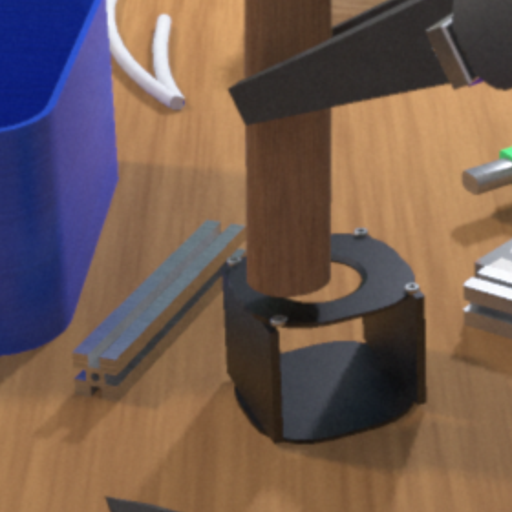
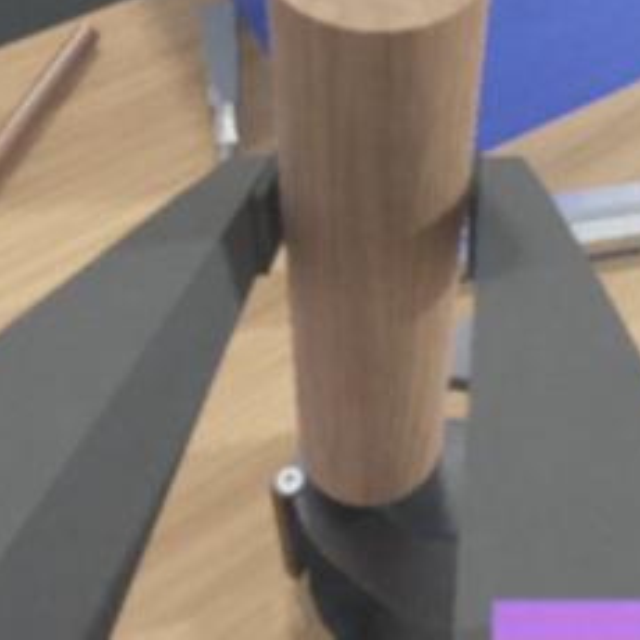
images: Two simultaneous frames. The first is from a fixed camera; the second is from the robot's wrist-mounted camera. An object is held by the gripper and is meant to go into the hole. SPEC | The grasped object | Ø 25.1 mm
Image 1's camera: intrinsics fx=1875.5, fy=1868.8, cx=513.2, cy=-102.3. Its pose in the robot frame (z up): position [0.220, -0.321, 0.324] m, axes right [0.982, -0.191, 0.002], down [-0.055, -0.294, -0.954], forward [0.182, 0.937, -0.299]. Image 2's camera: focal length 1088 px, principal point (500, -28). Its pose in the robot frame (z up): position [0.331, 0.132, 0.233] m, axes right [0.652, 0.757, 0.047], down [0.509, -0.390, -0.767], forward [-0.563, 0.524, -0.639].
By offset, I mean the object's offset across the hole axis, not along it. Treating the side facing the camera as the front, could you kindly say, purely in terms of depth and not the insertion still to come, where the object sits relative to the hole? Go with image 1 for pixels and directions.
In front of it

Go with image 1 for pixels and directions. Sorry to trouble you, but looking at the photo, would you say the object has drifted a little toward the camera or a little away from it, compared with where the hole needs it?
toward

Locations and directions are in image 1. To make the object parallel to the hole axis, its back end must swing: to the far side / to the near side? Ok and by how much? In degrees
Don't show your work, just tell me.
near side, 1°

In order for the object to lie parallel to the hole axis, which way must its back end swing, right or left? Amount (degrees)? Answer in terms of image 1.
left, 2°

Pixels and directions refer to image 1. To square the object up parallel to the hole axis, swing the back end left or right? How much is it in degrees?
left, 2°
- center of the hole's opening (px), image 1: (317, 277)
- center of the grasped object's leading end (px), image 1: (289, 277)
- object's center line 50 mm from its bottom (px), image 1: (288, 122)
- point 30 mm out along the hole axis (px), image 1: (314, 189)
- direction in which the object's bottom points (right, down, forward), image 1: [-0.03, 0.96, 0.27]
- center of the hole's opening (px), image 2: (449, 454)
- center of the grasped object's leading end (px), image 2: (370, 432)
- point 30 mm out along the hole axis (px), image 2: (452, 365)
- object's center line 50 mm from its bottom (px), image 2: (373, 266)
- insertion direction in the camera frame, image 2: [-0.05, 0.77, 0.64]
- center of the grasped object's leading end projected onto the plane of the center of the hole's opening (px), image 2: (371, 451)
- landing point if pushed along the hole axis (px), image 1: (289, 297)
